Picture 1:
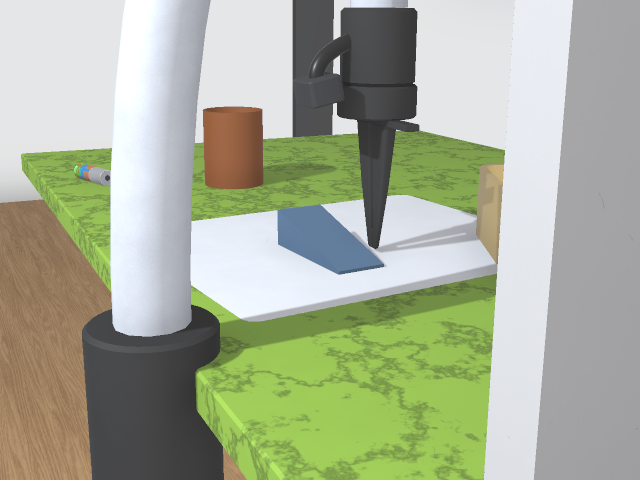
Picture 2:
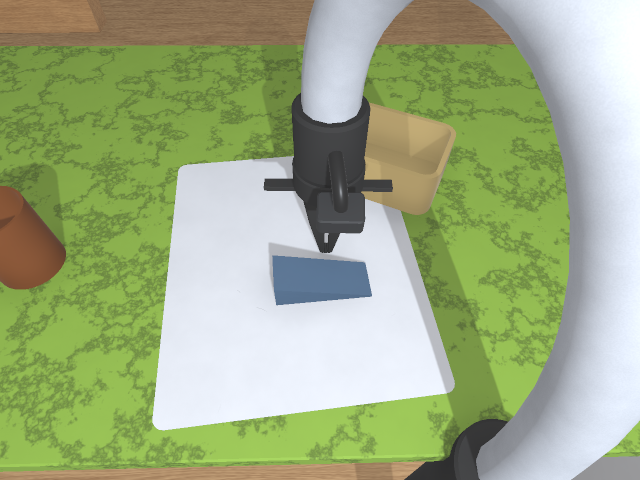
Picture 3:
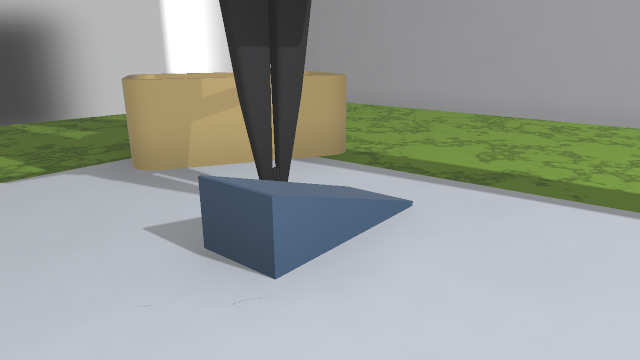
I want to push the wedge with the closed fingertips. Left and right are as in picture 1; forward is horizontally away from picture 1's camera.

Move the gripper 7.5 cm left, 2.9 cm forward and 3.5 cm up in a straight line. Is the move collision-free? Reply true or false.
false
